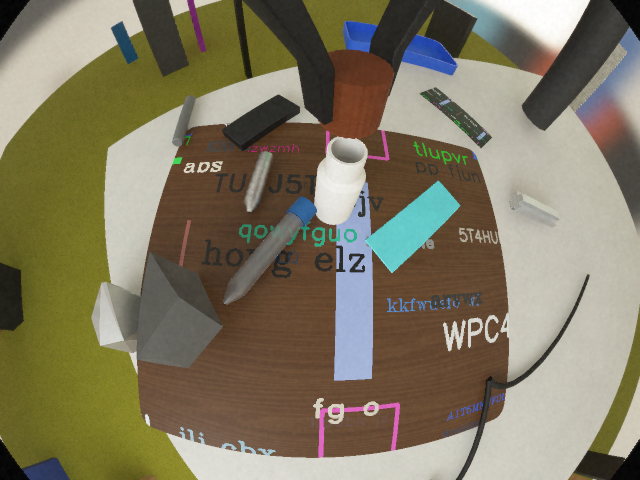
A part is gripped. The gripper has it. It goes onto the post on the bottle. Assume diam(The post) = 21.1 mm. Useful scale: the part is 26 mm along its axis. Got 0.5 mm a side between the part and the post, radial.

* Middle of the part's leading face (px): [349, 116]
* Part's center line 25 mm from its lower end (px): [355, 68]
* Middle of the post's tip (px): [347, 149]
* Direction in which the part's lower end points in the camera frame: [0.00, 0.29, 0.96]
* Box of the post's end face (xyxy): [328, 135, 367, 165]
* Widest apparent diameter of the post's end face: 40 px
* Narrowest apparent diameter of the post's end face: 29 px
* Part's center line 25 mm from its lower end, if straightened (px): [359, 68]
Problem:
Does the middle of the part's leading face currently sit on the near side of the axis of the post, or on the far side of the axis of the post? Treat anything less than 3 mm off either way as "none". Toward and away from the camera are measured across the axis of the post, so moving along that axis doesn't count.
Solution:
none
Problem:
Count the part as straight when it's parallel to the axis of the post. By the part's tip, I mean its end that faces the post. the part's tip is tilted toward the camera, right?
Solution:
no
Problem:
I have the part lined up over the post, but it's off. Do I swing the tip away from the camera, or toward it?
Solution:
Toward the camera.
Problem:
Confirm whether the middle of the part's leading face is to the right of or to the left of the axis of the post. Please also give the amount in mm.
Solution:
Left, 3.2 mm
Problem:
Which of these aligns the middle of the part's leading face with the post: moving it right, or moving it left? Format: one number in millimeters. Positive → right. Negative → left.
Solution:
3.2
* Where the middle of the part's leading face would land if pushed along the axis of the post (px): [341, 147]
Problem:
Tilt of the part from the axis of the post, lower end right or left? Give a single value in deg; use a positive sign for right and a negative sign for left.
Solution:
3
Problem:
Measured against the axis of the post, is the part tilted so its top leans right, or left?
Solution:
Left
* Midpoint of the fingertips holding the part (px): [349, 99]
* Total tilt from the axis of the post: 4°
